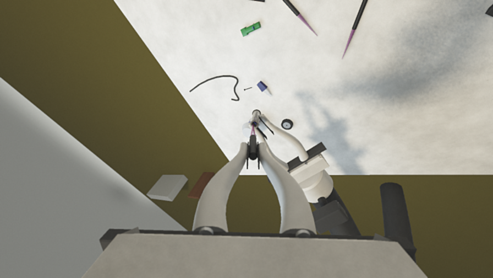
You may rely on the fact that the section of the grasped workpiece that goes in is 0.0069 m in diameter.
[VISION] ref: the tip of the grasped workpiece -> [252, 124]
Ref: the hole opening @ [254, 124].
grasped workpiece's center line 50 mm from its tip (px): [252, 136]
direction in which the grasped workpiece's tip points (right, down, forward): [0.03, -0.34, 0.94]
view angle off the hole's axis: 18 deg
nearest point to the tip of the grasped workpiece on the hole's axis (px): [254, 124]
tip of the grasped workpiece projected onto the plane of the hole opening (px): [252, 124]
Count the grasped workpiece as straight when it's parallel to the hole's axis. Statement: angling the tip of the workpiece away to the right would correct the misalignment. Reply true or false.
true
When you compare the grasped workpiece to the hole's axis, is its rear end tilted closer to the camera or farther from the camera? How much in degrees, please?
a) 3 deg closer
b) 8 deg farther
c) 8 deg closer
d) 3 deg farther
a
